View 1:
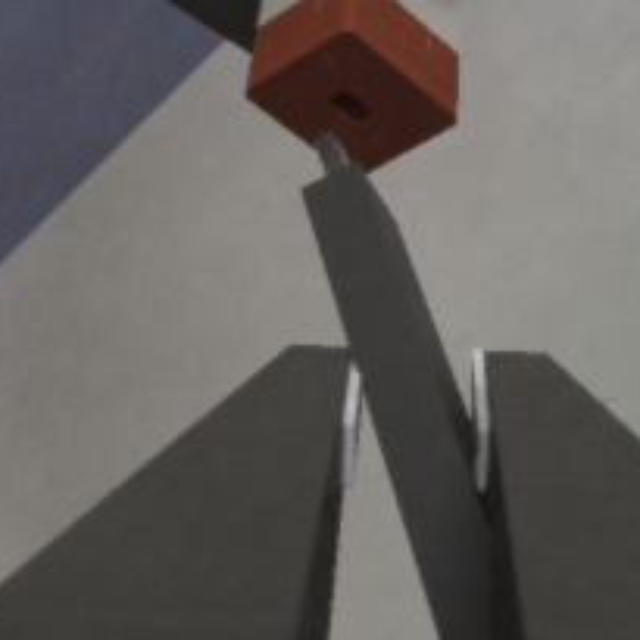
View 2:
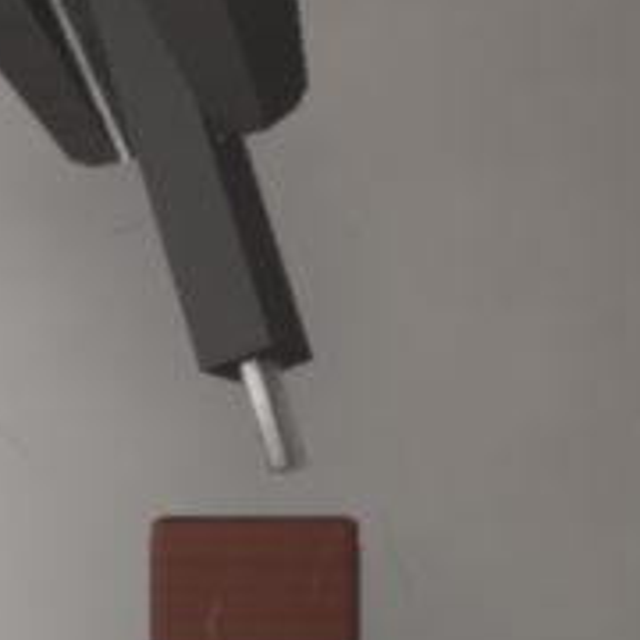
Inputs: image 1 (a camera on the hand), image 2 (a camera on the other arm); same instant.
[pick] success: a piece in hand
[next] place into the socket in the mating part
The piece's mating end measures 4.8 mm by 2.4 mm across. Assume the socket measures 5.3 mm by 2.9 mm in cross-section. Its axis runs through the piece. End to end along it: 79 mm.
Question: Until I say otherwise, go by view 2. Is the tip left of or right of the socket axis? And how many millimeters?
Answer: 3.0 mm right
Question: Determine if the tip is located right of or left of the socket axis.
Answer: right
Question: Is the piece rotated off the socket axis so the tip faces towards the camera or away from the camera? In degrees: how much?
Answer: 9° towards
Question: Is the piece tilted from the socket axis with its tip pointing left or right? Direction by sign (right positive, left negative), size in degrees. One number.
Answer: 17
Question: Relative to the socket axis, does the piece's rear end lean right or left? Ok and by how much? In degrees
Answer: 17° left
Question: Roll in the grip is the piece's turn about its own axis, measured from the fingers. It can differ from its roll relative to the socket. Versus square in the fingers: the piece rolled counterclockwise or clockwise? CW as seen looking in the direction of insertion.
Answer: counterclockwise
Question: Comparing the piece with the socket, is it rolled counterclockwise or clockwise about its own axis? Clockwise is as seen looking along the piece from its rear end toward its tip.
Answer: clockwise
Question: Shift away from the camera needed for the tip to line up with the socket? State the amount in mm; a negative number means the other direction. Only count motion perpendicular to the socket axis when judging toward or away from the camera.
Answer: -0.1
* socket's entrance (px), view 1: [351, 108]
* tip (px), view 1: [329, 147]
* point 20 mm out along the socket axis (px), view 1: [336, 247]
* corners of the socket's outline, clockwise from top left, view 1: [326, 100], [344, 89], [376, 115], [358, 125]
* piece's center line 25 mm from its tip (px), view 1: [386, 314]
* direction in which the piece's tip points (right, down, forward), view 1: [-0.27, -0.59, 0.76]
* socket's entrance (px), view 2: [255, 519]
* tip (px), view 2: [290, 469]
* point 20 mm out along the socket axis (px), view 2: [255, 284]
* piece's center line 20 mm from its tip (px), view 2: [224, 253]
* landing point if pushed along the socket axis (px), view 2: [290, 519]
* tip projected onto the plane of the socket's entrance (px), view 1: [332, 119]
